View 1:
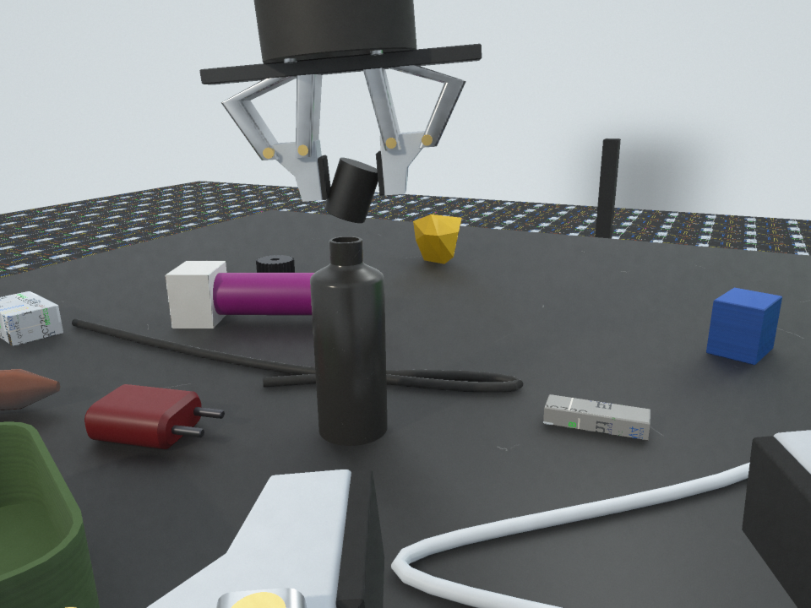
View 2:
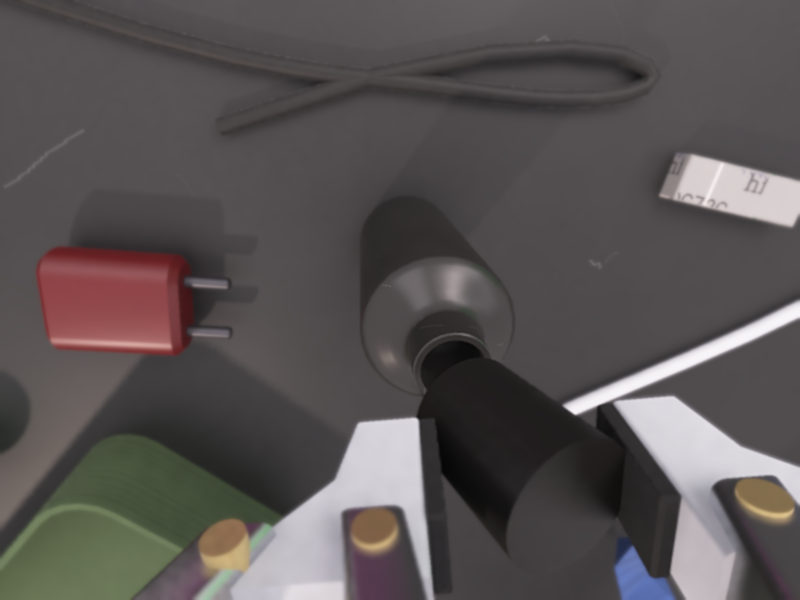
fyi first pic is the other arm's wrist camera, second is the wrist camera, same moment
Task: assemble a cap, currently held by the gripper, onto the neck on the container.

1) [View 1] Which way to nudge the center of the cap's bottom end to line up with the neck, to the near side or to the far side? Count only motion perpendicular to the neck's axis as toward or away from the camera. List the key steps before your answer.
View 1: leading end at (344, 215), neck at (345, 239)
View 2: leading end at (467, 410), neck at (453, 370)
Let g be the gap along the axis, d the offset away from view 1's camera, and s the offset to the right in view 1
s ≈ -0.1 mm
In view 1 it looks 10.9 mm out along the axis: 0.98 g + 0.21 d = 10.9
In view 2 it looks 6.8 mm out along the axis: 0.52 g - 0.85 d + 0.09 s = 6.8
Solving: g = 11.4 mm, d = -1.1 mm
Final answer: far side

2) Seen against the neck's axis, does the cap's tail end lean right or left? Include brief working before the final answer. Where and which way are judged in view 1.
Leading end at (344, 215)
20 mm back along its center line: (358, 173)
If it were straight, that would be at (342, 170)
The difference has a component of 15.4 px right
At about 2.28 px/mm, that's 15.4 / 2.28 = 6.8 mm
Its tail end leans asin(6.8 / 20) = 20° that way, so its leading end points left
Final answer: right

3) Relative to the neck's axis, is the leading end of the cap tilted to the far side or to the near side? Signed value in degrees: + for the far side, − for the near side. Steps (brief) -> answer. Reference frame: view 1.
If it were straight, the cap would be seen about 80° from end-on
It's seen about 78° from end-on
Its tail end leans 80 - 78 = 2° to the near side, so its leading end points to the far side
Final answer: 2

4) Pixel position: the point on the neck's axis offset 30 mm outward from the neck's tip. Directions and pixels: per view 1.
(343, 173)

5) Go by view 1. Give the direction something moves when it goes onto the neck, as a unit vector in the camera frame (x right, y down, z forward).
[0.01, 0.95, 0.31]

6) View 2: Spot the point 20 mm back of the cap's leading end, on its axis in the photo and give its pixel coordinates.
(551, 488)

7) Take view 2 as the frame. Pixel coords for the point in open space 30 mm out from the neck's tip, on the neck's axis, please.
(497, 488)

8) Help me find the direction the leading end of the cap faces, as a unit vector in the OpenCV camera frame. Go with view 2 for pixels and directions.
[-0.41, -0.29, 0.86]

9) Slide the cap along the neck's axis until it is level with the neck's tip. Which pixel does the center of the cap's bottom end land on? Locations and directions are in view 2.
(454, 375)

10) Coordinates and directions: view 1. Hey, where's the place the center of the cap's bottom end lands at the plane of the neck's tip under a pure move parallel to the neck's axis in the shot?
(345, 240)
